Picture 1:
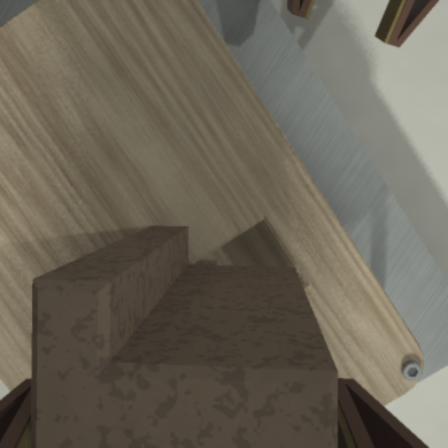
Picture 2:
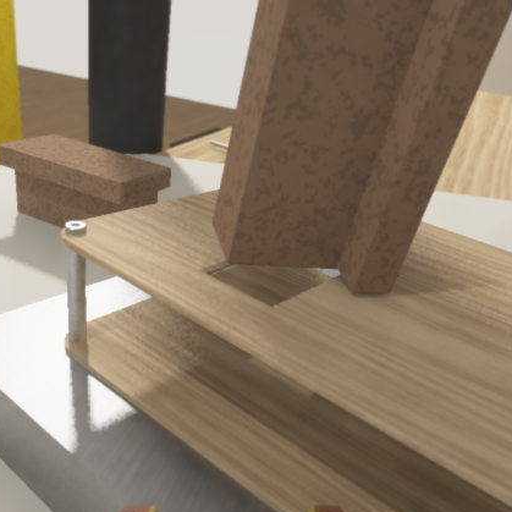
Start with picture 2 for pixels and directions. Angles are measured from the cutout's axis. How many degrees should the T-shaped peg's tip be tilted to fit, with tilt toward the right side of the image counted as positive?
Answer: 6°

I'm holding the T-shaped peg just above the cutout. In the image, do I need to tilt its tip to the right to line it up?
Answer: Yes

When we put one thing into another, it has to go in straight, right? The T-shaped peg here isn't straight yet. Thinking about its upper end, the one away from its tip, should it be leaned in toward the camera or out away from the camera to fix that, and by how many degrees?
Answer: Out away from the camera, 6 degrees.

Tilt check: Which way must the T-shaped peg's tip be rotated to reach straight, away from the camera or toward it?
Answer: The tip must be rotated 6° toward the camera.

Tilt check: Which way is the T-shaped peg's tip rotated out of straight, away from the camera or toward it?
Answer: The tip is rotated 6° away from the camera.

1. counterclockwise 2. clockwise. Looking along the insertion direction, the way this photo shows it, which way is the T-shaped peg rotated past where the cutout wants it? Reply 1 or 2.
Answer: 2

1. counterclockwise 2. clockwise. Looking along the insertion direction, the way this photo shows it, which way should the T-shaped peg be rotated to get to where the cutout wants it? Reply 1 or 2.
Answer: 1

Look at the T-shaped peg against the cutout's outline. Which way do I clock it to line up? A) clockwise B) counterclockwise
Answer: B
